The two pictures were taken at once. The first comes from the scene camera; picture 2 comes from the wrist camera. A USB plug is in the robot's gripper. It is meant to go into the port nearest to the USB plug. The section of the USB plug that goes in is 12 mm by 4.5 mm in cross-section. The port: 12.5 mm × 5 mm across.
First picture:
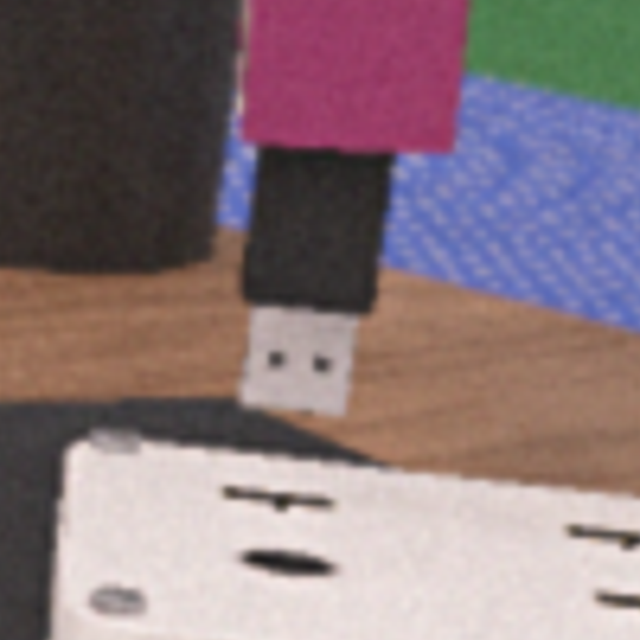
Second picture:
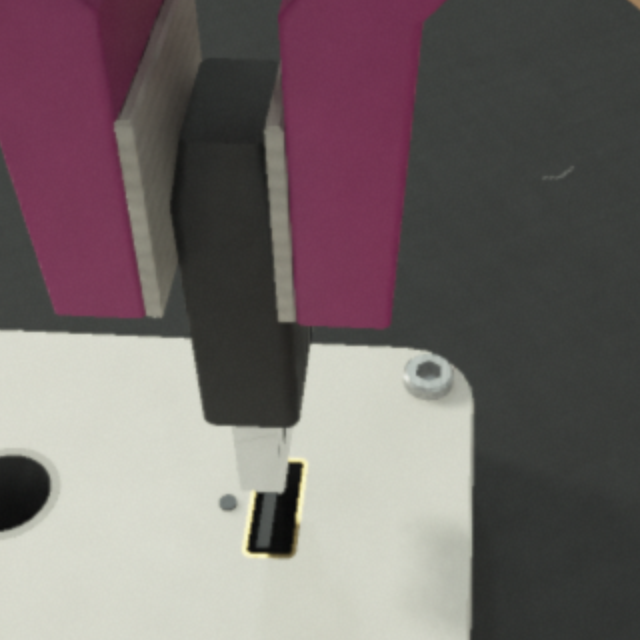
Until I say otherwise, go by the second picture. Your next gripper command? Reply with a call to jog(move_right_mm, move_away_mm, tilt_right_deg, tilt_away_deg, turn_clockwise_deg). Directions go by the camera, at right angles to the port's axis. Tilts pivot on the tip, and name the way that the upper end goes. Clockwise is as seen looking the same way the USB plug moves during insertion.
jog(0.0, 0.1, 0, 0, 0)

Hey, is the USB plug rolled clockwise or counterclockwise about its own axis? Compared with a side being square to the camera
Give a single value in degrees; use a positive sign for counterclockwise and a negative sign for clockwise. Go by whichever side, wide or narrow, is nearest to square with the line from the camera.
-12
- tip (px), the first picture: (291, 406)
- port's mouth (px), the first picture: (278, 498)
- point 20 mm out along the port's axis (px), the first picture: (301, 328)
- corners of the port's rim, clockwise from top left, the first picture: (224, 487), (330, 499), (332, 509), (225, 497)
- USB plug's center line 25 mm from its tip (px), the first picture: (321, 190)
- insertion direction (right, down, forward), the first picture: [-0.10, 0.93, 0.35]
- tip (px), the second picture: (269, 445)
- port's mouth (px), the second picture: (275, 506)
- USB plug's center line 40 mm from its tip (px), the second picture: (236, 145)
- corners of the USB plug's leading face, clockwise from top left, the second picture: (255, 400), (297, 402), (283, 494), (239, 492)
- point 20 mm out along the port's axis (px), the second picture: (263, 388)
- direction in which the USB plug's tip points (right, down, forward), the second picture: [0.00, 0.72, 0.69]
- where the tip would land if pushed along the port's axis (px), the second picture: (275, 506)
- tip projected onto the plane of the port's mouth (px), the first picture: (278, 498)
